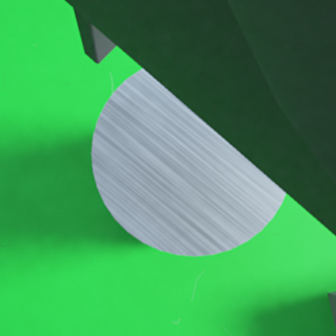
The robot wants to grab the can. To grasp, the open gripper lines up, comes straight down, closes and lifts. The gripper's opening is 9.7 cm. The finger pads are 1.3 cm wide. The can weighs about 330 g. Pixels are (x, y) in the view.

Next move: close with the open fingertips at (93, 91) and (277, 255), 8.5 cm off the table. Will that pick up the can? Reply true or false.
true
